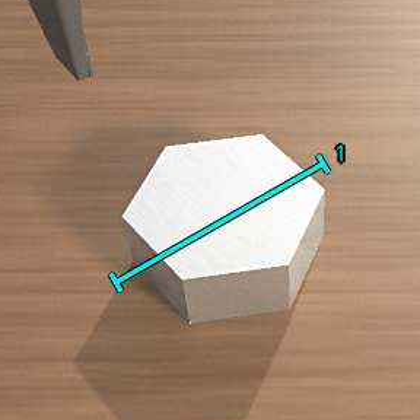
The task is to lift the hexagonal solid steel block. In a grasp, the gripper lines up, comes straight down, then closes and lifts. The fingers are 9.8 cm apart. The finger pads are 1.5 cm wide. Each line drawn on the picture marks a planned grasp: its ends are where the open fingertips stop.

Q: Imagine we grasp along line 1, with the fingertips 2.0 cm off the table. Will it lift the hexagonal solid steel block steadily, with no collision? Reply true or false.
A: true
